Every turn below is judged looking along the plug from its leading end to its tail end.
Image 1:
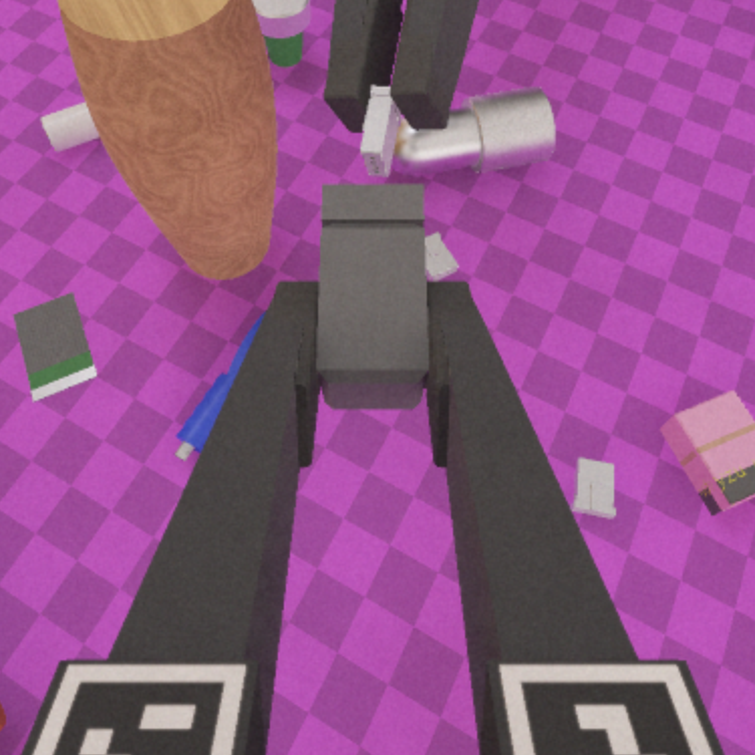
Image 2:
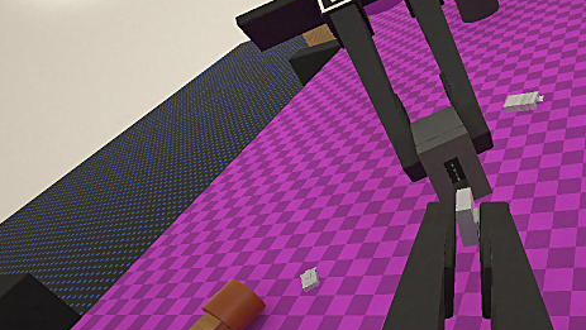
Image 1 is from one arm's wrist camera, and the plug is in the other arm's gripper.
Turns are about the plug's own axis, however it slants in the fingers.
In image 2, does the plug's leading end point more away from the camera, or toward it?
Away

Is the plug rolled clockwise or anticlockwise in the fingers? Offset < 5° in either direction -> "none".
Clockwise

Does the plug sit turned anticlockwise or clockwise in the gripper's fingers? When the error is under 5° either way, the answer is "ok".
Clockwise
